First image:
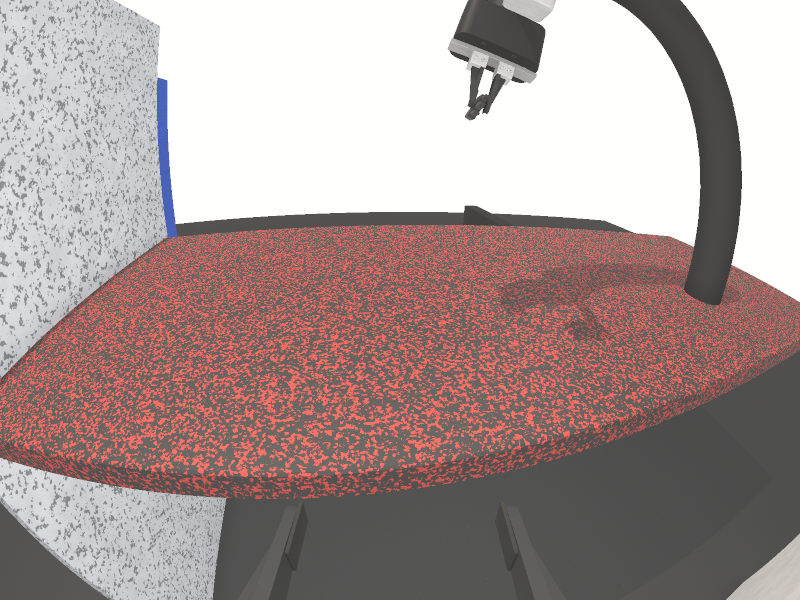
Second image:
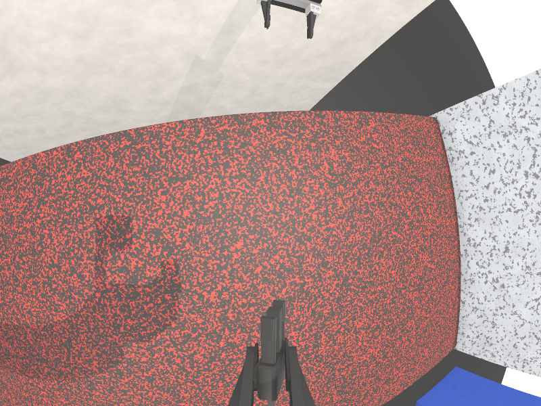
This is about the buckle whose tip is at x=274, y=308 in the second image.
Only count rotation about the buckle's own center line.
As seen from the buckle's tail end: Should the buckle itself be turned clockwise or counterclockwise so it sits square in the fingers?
Clockwise
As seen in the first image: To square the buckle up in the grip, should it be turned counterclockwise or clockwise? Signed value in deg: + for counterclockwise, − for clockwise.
13
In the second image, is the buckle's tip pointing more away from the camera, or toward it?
Toward
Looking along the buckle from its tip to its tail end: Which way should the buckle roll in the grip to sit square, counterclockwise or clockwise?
Counterclockwise
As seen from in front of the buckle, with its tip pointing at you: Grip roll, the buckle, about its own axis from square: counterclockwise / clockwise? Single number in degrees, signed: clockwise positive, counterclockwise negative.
13
